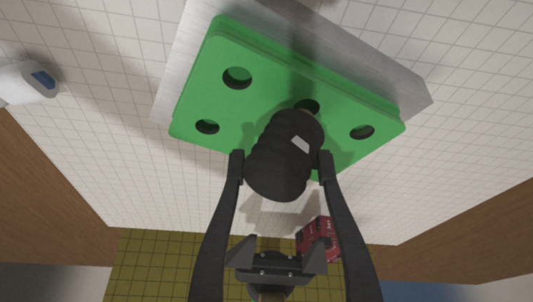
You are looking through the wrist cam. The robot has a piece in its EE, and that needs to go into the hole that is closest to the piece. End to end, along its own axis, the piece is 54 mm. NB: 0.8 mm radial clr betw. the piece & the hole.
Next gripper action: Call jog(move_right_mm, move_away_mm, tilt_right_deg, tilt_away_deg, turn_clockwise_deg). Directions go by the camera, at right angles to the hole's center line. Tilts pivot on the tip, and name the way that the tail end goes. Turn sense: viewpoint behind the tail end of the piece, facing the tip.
jog(2.4, -3.1, 20, 13, 0)

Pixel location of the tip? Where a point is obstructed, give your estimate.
(303, 118)

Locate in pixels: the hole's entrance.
(306, 108)

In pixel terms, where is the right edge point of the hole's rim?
(320, 106)

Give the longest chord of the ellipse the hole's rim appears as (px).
27 px

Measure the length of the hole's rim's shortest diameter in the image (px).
18 px

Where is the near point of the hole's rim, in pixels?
(305, 98)

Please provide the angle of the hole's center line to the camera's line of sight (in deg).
47°

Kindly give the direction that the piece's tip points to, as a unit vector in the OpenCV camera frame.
[0.39, -0.68, 0.62]

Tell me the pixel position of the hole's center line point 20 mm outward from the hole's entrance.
(308, 133)

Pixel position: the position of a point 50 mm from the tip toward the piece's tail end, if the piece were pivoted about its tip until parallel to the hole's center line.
(309, 190)

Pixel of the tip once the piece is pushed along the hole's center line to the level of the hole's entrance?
(302, 112)
